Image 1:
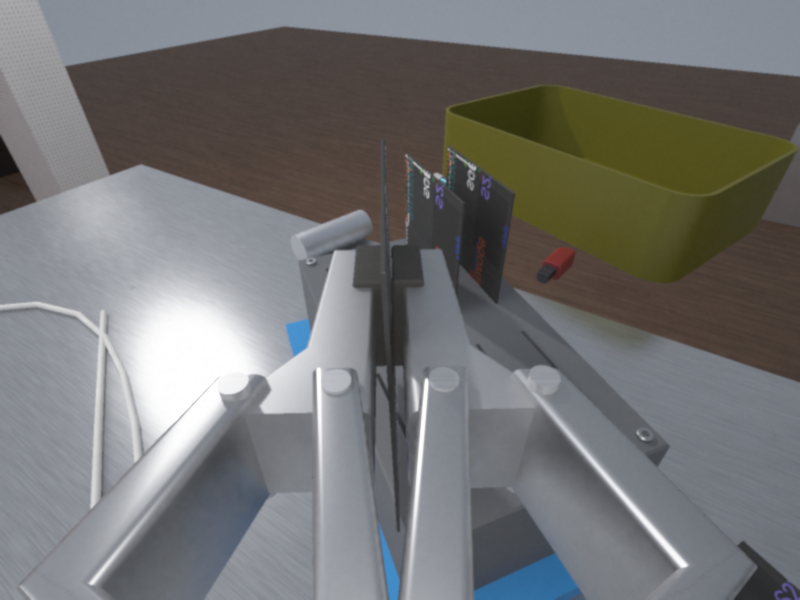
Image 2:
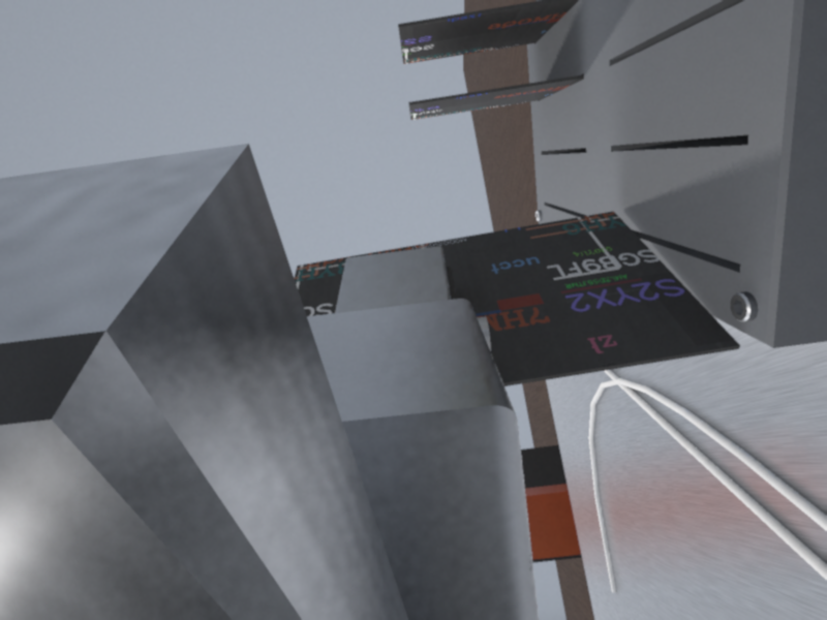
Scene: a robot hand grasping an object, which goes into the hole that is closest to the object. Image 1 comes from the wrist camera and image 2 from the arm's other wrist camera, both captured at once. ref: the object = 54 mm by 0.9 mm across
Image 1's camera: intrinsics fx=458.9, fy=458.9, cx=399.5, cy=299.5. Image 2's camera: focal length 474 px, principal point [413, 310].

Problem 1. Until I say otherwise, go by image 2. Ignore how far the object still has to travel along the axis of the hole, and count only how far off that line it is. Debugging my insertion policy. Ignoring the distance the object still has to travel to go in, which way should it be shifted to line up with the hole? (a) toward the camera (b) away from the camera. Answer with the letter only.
b

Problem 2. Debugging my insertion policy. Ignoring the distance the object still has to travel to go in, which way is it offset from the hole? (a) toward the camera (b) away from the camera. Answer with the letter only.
a

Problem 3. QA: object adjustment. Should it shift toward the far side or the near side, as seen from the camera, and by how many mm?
Far side, 2.3 mm

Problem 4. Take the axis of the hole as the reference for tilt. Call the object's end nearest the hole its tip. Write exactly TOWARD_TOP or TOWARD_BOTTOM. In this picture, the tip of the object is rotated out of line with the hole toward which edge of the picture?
TOWARD_TOP

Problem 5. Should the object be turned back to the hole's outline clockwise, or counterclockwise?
counterclockwise

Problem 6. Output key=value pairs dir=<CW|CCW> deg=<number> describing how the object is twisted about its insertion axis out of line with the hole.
dir=CW deg=20

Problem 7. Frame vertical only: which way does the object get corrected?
Toward the top

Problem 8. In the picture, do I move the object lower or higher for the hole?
Move it higher in the picture.

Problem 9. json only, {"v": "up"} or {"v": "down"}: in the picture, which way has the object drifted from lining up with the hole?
{"v": "down"}
